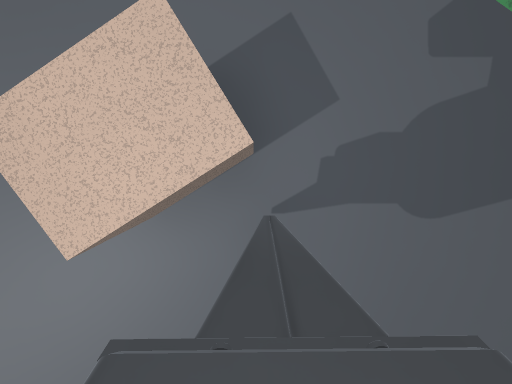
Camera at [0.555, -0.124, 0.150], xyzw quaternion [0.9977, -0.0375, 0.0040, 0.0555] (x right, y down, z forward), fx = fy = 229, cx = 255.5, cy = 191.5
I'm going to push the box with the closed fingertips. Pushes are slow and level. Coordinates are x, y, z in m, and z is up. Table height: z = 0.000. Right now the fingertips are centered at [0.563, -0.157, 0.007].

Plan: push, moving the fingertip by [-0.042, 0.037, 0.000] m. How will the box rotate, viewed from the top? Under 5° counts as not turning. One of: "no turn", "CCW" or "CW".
no turn

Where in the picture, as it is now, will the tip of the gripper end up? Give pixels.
[198, 164]

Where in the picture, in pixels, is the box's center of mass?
[153, 142]
